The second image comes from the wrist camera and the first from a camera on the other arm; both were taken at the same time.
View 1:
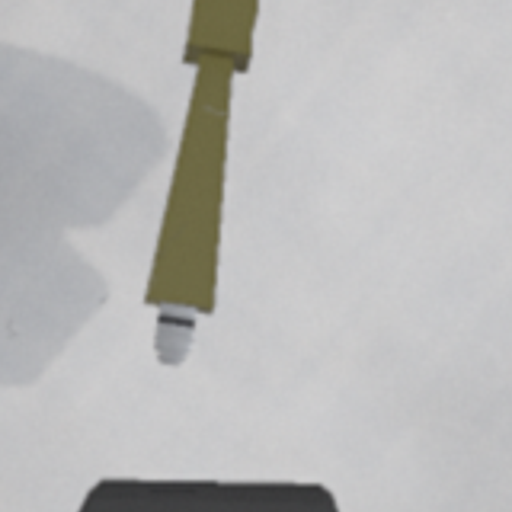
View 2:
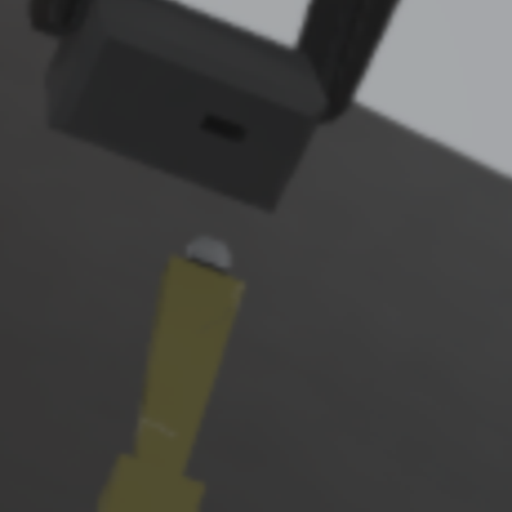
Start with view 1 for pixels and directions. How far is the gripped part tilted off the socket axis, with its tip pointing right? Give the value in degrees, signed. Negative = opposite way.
-8

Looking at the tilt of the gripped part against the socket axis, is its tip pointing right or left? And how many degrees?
left, 8°

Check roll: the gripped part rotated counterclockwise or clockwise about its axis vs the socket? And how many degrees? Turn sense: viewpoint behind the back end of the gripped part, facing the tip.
Can't tell exactly from this view: somewhere between 19° clockwise and 8° counterclockwise. A closer look or another angle would help.

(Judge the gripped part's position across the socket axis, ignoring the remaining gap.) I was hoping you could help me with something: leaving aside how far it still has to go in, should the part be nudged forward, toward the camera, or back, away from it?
forward

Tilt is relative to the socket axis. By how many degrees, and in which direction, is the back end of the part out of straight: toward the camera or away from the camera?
17°, away from the camera

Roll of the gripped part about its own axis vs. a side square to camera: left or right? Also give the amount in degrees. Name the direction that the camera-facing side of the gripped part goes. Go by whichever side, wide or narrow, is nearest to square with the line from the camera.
Hard to tell from this view: somewhere between 9° left and 30° right. A closer look or another angle would help.
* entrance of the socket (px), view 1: (173, 491)
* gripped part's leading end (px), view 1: (169, 364)
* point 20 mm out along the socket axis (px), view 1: (176, 275)
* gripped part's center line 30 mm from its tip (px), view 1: (212, 83)
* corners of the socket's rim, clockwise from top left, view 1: (150, 488), (196, 489), (196, 493), (149, 492)
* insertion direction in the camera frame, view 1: [-0.01, 1.00, -0.03]
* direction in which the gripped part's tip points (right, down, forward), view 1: [-0.15, 0.94, -0.32]
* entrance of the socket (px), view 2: (224, 128)
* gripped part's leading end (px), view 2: (212, 241)
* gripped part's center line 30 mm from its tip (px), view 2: (157, 467)
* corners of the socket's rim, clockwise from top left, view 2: (207, 113), (248, 129), (240, 144), (199, 128)
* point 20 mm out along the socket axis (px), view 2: (247, 214)
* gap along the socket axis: 11 mm
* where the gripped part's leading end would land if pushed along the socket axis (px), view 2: (201, 194)
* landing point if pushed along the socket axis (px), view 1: (167, 476)

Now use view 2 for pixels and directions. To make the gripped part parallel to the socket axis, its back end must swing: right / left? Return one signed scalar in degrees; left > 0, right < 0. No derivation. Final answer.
-16

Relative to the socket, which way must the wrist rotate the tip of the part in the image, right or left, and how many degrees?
Left, 16 degrees
